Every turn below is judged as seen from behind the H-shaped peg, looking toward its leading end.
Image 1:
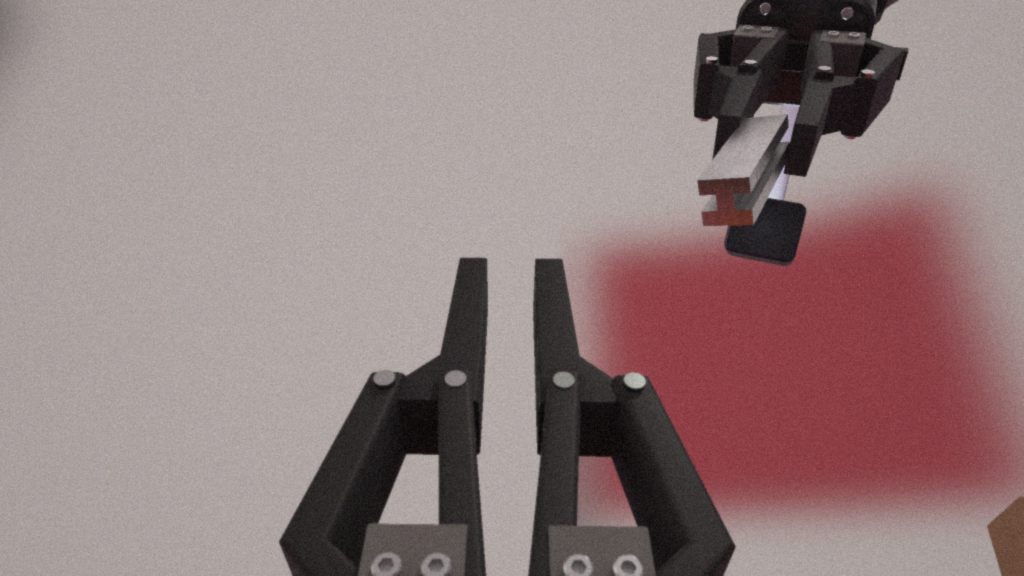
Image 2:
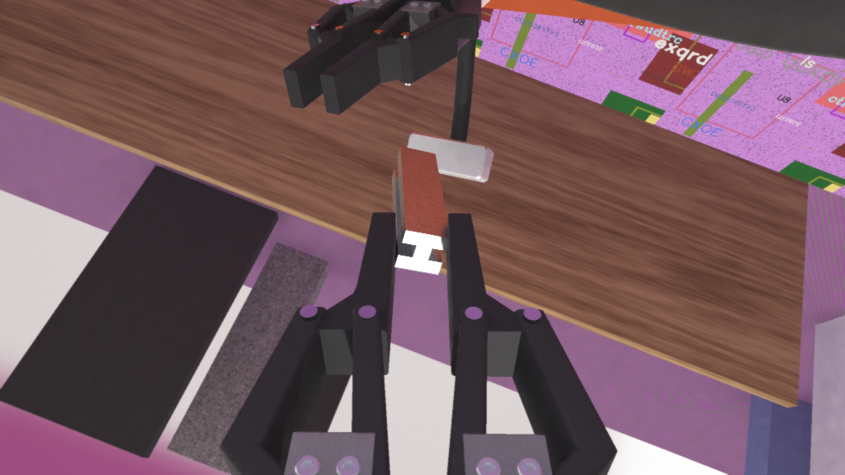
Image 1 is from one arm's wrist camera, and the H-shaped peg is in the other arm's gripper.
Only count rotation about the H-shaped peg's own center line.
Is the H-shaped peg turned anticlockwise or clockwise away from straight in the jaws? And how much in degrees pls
clockwise, 15°
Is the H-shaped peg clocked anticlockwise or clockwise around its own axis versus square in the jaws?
clockwise
